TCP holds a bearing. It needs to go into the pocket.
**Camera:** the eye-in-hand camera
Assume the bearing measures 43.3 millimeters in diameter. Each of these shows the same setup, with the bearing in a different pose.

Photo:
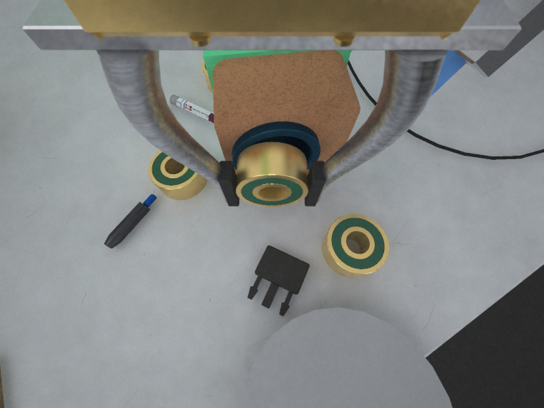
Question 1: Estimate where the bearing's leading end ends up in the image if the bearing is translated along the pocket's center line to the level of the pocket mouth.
[271, 160]
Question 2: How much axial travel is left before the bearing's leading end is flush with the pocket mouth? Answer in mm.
2.7 mm

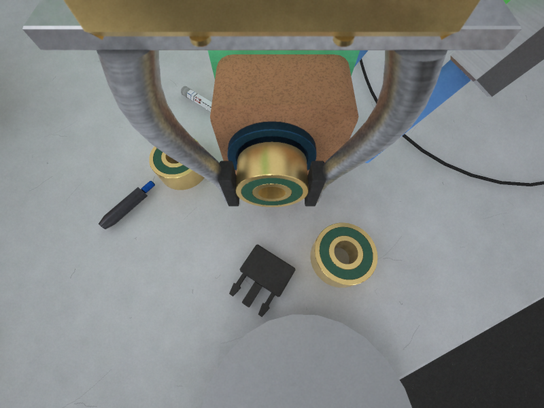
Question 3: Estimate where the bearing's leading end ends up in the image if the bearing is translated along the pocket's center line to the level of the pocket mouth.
[271, 159]
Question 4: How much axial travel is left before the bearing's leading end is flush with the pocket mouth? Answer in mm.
2.9 mm

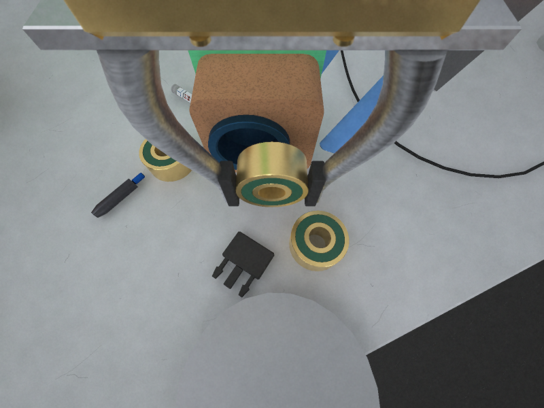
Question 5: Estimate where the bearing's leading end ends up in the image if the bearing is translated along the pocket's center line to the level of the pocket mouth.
[271, 143]
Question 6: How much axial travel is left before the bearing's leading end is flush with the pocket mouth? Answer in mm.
15.8 mm

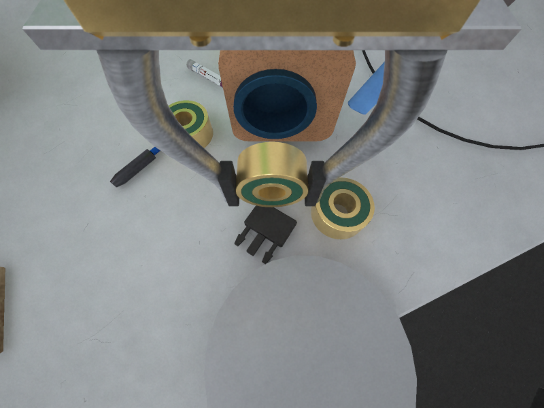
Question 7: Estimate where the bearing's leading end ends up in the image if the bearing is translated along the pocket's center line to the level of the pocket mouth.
[272, 117]
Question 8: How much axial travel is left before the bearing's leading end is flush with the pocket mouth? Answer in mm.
38.0 mm

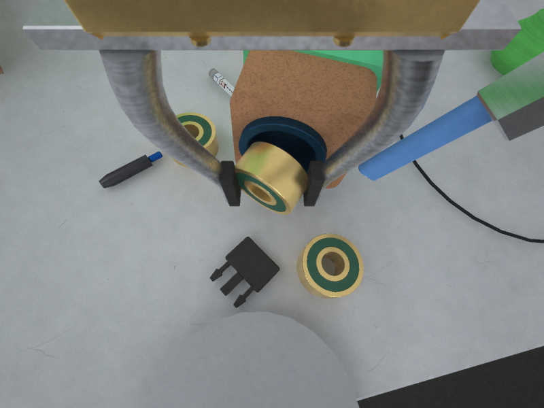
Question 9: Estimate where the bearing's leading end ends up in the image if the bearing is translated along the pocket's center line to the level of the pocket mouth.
[281, 156]
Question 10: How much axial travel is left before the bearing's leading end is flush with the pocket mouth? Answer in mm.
8.6 mm

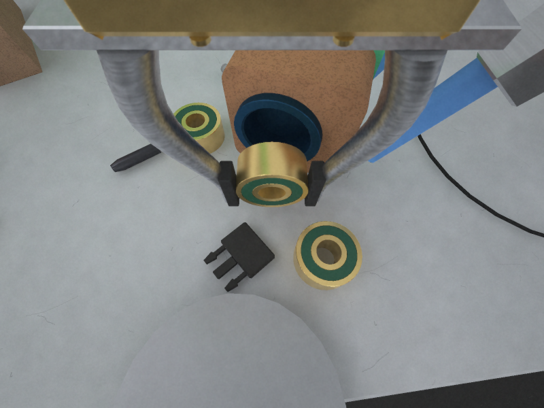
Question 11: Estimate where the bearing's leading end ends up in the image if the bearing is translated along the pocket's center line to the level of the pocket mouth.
[278, 146]
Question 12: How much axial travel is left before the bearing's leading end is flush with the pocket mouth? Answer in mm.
14.5 mm

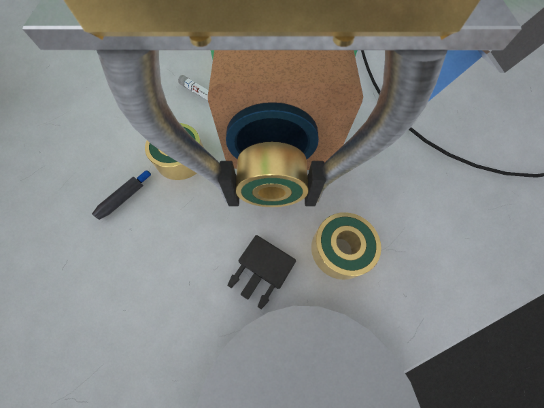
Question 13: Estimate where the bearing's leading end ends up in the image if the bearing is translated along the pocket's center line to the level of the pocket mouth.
[271, 153]
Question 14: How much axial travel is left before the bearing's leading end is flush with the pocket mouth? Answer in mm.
7.6 mm
